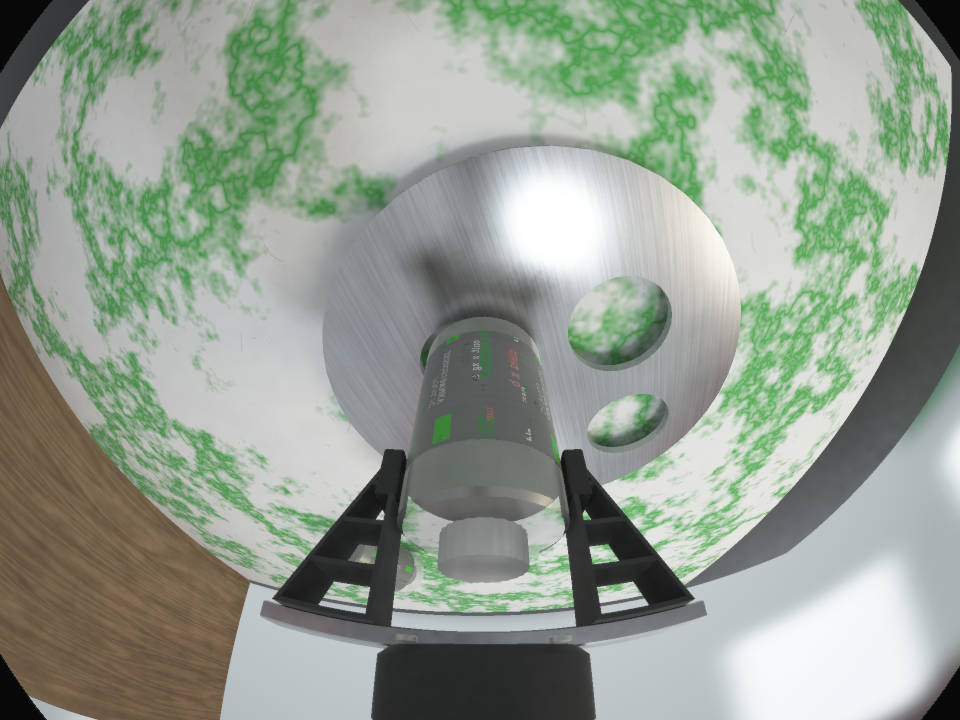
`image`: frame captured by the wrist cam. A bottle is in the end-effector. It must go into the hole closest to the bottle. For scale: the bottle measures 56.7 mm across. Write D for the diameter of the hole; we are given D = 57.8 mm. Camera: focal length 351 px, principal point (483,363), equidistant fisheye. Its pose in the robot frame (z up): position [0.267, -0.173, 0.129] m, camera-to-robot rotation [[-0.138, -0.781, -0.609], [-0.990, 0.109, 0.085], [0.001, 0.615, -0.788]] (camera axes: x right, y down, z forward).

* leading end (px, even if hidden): (483,363)
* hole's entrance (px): (474,365)
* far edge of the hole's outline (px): (474,404)
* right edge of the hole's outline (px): (528,366)
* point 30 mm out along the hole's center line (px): (473,406)
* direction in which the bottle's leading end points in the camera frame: [0.00, -0.61, 0.80]
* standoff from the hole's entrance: 4 mm
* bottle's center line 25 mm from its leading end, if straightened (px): (483,397)
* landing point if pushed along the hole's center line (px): (483,358)
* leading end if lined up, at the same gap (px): (474,371)

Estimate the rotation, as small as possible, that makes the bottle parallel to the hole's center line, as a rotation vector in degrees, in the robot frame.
[0, -1, 0]

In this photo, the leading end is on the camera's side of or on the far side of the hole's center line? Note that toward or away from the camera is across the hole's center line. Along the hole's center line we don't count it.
camera's side

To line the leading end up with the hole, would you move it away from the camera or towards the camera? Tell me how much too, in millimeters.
5 mm away

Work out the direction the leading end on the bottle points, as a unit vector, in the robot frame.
[-0.01, 0.00, -1.00]

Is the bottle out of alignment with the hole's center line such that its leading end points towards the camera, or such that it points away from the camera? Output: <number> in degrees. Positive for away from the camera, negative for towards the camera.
1

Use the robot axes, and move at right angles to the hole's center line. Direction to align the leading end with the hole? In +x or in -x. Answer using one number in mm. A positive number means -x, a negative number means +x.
4
